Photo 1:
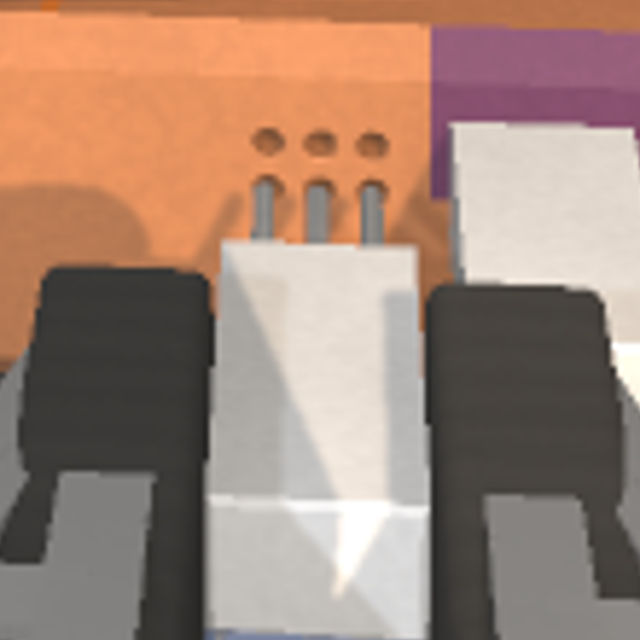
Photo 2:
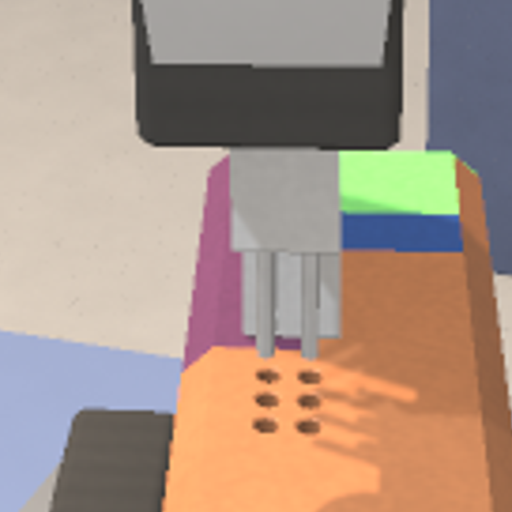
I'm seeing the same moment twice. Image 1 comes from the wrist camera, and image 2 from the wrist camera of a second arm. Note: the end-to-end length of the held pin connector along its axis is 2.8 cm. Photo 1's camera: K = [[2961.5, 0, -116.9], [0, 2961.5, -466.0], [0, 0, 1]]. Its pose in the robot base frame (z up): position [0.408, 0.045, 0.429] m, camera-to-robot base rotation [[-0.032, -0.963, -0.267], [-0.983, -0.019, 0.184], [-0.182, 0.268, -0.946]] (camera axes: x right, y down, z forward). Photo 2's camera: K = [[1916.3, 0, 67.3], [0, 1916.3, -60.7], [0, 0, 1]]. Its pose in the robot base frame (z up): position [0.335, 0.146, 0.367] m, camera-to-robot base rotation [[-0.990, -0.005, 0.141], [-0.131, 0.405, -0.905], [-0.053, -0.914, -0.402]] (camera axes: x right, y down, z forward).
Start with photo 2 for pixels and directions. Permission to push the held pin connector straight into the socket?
Yes. It's lined up and straight, so slide it straight in.

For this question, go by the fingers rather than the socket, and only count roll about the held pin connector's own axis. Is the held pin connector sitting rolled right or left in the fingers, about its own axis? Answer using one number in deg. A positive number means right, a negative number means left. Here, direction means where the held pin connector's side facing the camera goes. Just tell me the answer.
0.0
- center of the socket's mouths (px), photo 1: [320, 169]
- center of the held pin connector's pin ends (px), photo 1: [317, 218]
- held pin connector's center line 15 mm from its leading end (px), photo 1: [317, 388]
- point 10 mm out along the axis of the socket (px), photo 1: [319, 271]
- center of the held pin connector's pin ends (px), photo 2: [288, 330]
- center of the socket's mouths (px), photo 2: [289, 399]
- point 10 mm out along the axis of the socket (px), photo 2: [288, 256]
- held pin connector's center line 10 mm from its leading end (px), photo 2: [287, 182]
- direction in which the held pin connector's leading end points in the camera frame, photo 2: [0.05, 0.93, 0.36]
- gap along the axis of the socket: 5.0 mm
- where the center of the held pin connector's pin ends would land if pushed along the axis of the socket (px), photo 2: [289, 400]
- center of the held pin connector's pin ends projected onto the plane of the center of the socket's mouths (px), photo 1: [317, 169]
